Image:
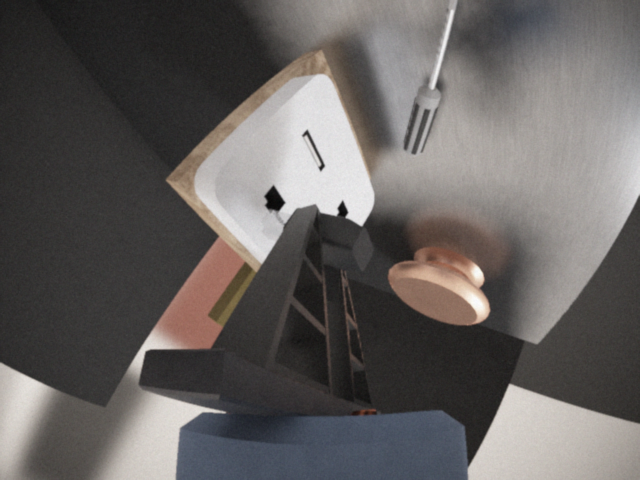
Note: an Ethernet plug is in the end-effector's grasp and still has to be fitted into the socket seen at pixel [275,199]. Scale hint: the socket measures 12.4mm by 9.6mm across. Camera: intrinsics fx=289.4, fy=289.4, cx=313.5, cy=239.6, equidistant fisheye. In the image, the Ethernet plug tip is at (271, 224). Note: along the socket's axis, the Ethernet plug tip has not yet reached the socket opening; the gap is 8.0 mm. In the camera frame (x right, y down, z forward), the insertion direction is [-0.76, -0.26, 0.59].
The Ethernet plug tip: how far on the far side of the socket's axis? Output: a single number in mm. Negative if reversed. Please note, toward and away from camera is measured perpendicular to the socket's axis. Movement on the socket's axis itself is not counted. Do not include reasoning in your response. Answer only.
-6

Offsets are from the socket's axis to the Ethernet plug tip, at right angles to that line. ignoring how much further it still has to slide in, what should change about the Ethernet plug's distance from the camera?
make it farther
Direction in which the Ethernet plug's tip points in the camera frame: [-0.78, -0.23, 0.58]
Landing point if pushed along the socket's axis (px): (258, 220)

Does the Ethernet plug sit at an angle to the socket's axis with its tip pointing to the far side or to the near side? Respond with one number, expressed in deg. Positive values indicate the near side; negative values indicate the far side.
+1

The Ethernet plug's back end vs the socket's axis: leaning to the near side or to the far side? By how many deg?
Far side, 1 deg

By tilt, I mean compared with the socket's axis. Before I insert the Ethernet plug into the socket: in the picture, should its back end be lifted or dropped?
Dropped
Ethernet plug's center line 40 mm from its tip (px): (356, 248)
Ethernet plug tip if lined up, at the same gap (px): (288, 202)
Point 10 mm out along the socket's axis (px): (291, 203)
